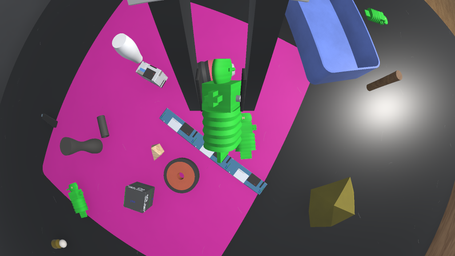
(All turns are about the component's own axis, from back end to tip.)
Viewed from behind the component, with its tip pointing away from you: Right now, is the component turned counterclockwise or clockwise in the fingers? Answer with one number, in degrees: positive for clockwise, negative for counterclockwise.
+20
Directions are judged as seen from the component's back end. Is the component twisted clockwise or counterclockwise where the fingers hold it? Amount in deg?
20 degrees clockwise
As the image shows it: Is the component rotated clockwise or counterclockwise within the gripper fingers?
clockwise
